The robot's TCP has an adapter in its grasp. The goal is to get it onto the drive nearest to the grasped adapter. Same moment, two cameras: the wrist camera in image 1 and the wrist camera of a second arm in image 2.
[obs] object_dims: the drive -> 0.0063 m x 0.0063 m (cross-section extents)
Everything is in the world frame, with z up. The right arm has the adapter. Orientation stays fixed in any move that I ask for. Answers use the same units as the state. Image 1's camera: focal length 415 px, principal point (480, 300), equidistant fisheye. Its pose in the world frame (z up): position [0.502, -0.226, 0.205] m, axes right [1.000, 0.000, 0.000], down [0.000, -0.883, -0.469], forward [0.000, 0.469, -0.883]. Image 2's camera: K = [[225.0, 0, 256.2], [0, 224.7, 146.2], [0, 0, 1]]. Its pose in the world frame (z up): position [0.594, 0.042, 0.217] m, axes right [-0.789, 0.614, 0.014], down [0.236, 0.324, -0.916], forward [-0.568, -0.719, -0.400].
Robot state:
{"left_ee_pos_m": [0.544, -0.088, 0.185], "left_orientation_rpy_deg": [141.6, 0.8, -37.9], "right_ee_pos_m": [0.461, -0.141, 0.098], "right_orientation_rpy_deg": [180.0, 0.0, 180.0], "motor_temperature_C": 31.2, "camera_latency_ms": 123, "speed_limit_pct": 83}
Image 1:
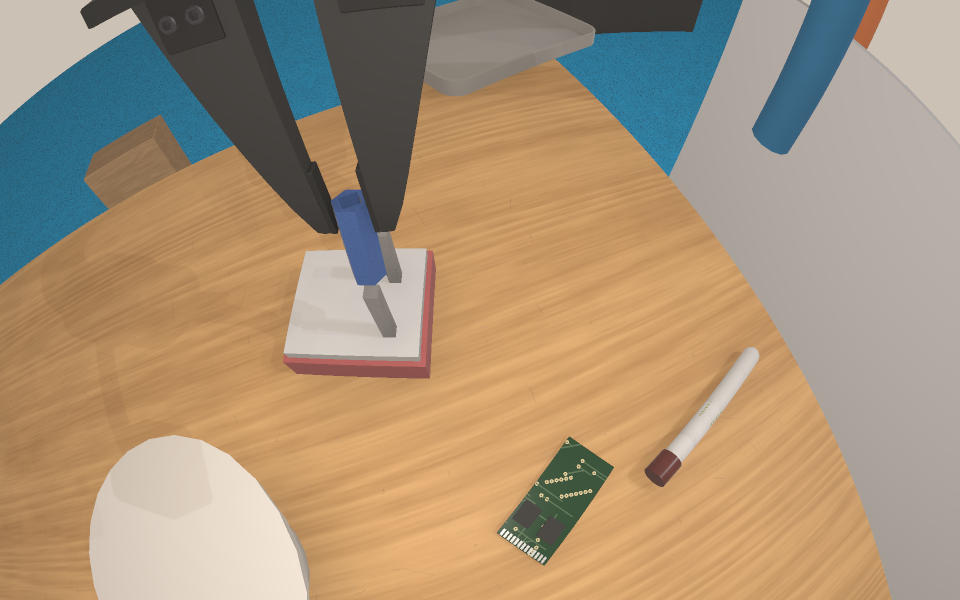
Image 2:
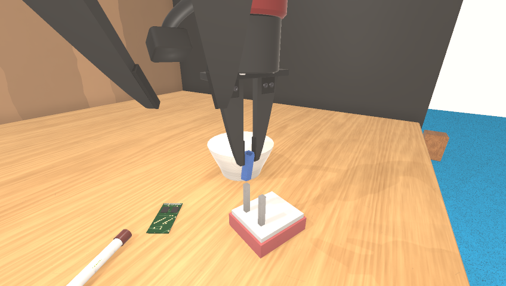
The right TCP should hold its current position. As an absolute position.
[0.461, -0.141, 0.098]
